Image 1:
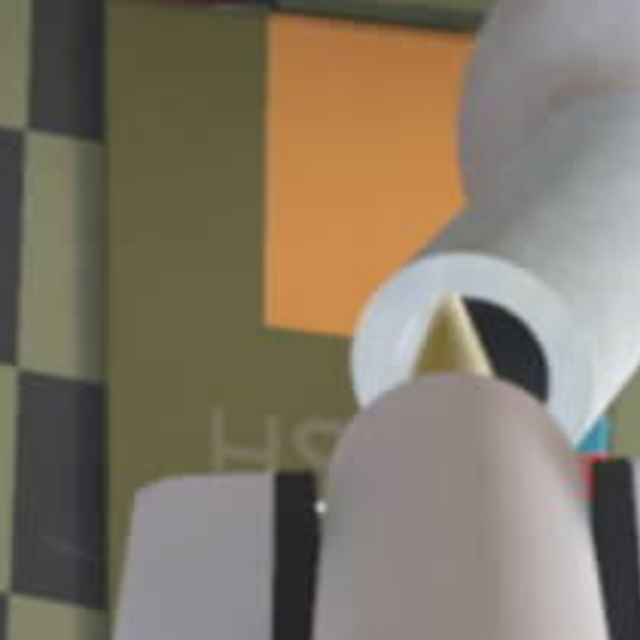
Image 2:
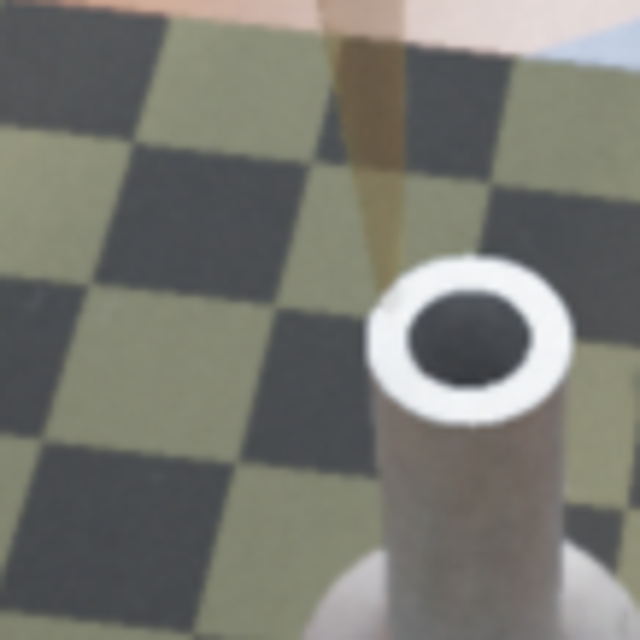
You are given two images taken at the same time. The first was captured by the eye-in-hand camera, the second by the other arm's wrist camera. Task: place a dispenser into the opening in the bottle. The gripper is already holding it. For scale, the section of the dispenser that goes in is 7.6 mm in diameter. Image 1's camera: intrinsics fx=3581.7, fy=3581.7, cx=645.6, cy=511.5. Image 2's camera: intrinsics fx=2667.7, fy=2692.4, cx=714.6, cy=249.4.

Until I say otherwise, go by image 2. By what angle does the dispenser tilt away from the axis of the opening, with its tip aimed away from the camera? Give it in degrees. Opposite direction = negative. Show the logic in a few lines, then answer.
If it were straight, the dispenser would be seen about 37° from end-on
It's seen about 55° from end-on
Its back end leans 55 - 37 = 18° further from the camera, so its tip points nearer to the camera
=> -18
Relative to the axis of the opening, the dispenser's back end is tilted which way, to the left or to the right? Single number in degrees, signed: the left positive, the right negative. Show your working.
Tip at (391, 306)
20 mm back along its center line: (366, 63)
If it were straight, that would be at (380, 122)
The difference has a component of 13.4 px to the left
At about 15.14 px/mm, that's 13.4 / 15.14 = 0.9 mm
Its back end leans asin(0.9 / 20) = 3° that way, so its tip points to the right
=> 3
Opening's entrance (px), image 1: (472, 374)
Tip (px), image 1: (446, 302)
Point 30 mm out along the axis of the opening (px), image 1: (305, 561)
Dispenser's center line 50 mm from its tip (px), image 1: (457, 576)
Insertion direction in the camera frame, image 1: [0.24, -0.35, 0.91]
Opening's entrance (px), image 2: (469, 338)
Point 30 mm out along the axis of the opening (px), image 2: (464, 59)
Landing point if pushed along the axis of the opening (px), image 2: (392, 339)
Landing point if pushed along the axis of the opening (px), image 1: (466, 282)
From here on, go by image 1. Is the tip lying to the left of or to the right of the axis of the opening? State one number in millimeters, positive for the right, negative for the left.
-0.3
